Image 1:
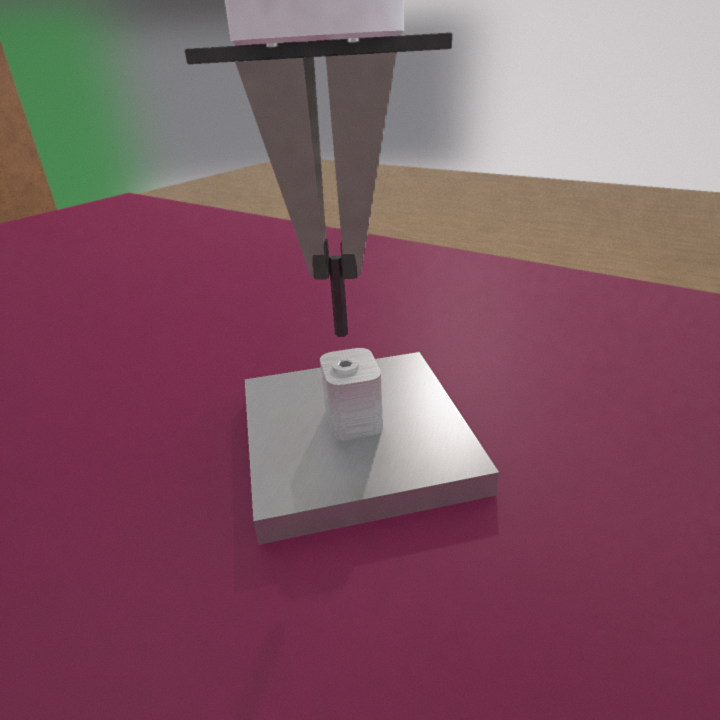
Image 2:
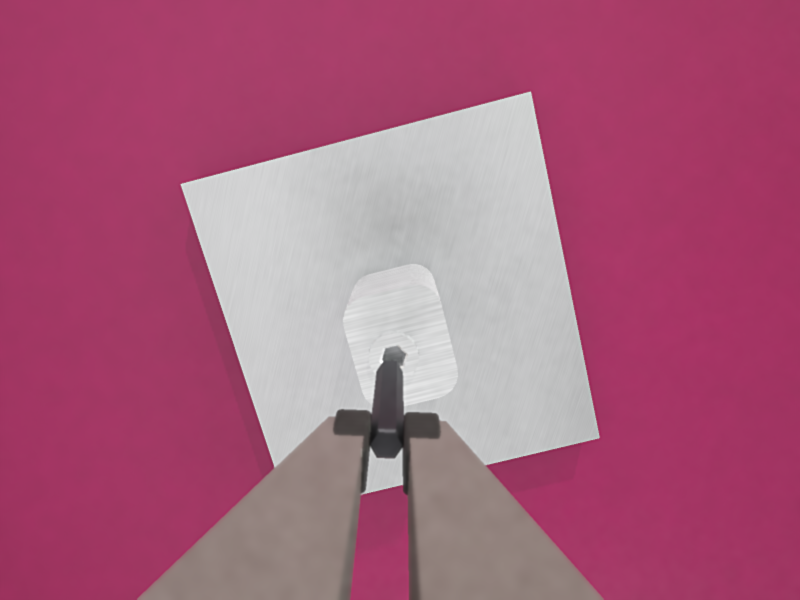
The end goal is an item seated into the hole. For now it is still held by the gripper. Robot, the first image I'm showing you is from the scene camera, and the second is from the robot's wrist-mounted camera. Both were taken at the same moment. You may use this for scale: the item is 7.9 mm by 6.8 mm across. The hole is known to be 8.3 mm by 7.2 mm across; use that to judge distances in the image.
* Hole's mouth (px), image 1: [345, 363]
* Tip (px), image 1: [341, 334]
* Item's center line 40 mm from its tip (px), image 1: [336, 269]
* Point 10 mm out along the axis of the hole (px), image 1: [344, 348]
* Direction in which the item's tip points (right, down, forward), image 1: [0.05, 0.86, 0.50]
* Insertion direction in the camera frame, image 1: [0.05, 0.86, 0.50]
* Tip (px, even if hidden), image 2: [389, 371]
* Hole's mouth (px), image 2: [393, 357]
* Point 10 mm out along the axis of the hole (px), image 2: [393, 368]
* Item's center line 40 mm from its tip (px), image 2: [387, 430]
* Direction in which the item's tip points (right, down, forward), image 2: [-0.01, -0.22, 0.98]
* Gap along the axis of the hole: 18.1 mm
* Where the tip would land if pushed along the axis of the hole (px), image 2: [390, 352]
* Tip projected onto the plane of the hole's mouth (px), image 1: [343, 361]

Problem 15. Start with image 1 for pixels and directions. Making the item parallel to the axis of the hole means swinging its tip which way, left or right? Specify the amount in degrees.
0°

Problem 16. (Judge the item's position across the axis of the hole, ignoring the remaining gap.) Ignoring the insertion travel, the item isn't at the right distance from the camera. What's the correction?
Bring it closer to the camera.

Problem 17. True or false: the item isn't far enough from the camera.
False

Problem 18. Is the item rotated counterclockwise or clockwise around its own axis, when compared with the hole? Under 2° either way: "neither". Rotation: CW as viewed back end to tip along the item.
Clockwise

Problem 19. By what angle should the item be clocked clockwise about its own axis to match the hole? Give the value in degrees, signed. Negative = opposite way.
-17

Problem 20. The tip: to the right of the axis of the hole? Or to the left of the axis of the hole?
Left

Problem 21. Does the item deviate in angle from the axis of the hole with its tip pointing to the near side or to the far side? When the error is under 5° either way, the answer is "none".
none

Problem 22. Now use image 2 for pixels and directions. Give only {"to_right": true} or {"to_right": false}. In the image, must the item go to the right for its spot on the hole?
{"to_right": true}

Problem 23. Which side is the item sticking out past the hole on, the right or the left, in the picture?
left
